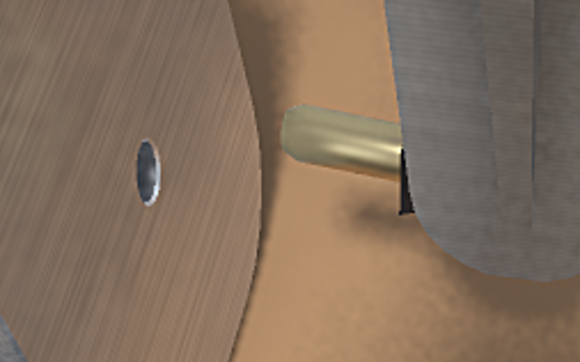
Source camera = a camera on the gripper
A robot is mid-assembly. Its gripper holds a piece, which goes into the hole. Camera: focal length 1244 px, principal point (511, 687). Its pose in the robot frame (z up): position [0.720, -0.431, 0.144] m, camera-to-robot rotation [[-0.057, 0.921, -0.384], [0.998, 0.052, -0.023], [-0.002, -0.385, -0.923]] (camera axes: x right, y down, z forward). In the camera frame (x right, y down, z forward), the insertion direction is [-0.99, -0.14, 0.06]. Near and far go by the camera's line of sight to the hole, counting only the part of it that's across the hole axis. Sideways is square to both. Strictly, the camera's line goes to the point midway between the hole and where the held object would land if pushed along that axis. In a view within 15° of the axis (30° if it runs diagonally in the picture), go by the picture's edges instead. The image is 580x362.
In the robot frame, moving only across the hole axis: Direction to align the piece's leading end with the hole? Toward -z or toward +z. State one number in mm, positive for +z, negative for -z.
-2.6
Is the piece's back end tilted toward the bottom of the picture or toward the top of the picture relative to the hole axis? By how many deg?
4° down
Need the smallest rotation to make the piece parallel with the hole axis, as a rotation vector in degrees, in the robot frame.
[5, -1, 1]
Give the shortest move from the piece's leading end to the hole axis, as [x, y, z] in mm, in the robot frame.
[5.7, -0.6, -2.6]
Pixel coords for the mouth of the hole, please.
(148, 172)
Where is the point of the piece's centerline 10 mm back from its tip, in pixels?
(376, 148)
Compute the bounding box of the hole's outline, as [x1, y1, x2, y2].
[137, 141, 159, 202]
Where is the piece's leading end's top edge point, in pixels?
(287, 109)
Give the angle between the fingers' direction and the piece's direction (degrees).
95
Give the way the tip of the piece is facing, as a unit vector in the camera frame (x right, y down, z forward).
[-0.98, -0.19, -0.02]
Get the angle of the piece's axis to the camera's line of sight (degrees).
77
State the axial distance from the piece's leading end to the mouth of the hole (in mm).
14.5
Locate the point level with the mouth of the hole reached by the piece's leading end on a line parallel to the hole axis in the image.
(156, 114)
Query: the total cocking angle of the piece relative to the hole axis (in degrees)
6
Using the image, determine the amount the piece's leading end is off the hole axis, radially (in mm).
6.3
